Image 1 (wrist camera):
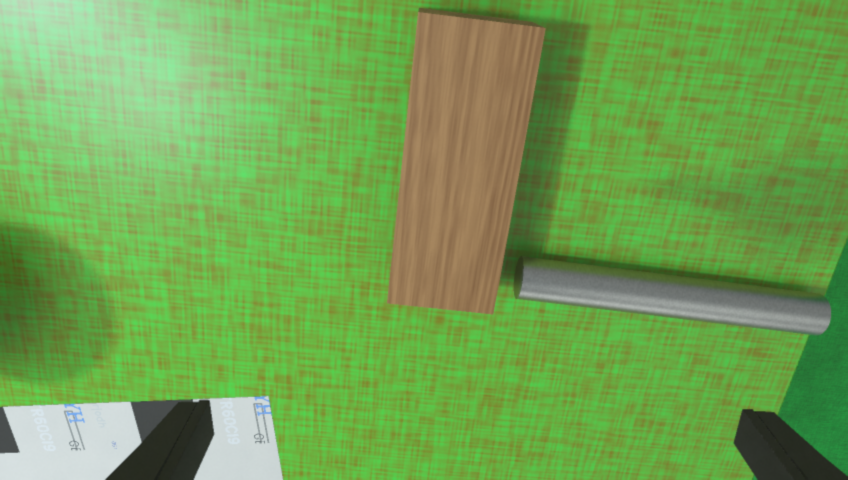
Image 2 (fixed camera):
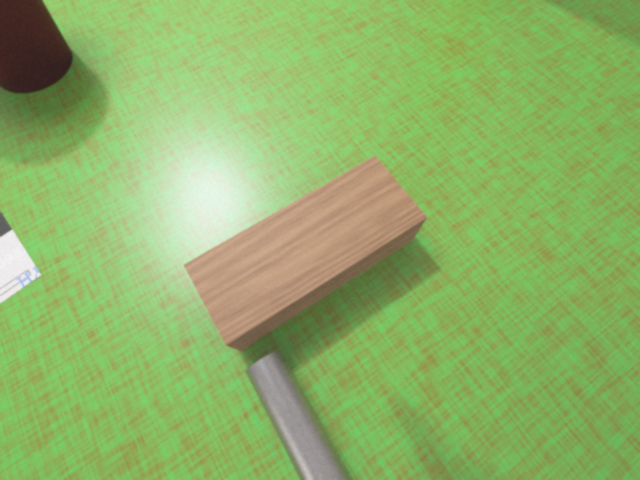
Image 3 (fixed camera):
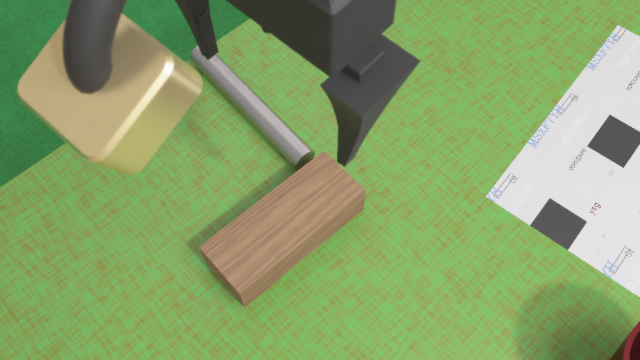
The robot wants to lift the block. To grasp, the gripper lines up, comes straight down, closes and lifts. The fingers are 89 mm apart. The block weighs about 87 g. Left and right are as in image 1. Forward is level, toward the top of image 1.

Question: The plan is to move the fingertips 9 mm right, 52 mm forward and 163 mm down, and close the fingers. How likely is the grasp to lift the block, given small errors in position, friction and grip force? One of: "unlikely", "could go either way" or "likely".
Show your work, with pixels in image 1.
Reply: Open fingertips: [352, 22] and [589, 27]
Their height above the table: 6 mm
Way in: clear.
The fingers overlap it by 24 mm from their tips.
Width at the pads: 43 mm
Once gripped, the pads press on it head-on.
Weight: about 87 g
Center of mass: [457, 166], 54 mm horizontally from the middle of where it's gripped
The pads can hold that.
Answer: likely
